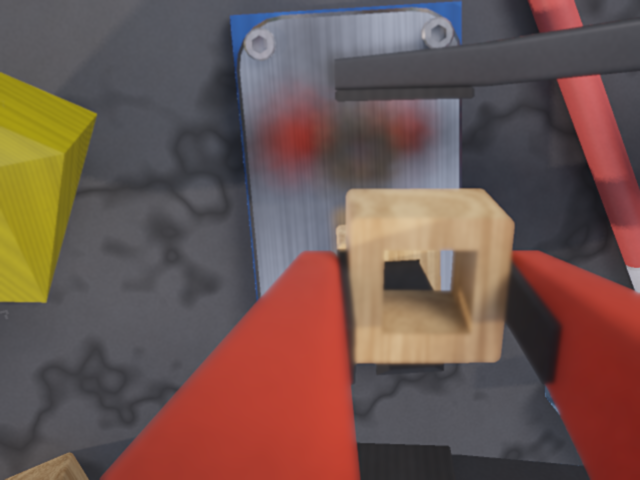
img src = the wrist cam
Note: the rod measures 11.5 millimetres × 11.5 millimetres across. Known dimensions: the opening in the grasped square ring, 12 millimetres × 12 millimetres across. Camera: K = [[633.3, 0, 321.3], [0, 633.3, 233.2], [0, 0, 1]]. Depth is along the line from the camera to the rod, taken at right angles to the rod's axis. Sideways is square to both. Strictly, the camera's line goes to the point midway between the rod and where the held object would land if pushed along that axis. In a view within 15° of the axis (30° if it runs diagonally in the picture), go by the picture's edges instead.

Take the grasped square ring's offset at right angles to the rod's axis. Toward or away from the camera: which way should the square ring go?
Away from the camera
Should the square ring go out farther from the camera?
Yes
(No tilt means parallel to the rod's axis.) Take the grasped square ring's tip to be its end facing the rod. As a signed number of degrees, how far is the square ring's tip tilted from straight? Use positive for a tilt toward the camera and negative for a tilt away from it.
+2°
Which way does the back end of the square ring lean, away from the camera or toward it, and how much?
Away from the camera, 2 degrees.
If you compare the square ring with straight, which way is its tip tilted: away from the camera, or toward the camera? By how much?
Toward the camera, 2 degrees
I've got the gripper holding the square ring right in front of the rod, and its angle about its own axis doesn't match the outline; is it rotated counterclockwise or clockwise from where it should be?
It's rotated 3° clockwise from where it should be.
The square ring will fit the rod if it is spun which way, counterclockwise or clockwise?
counterclockwise
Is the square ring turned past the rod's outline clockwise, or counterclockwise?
clockwise
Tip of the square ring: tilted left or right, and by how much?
Right by 2°
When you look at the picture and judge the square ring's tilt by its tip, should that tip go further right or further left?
The tip should go further left.
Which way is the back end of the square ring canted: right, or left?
It's canted left.
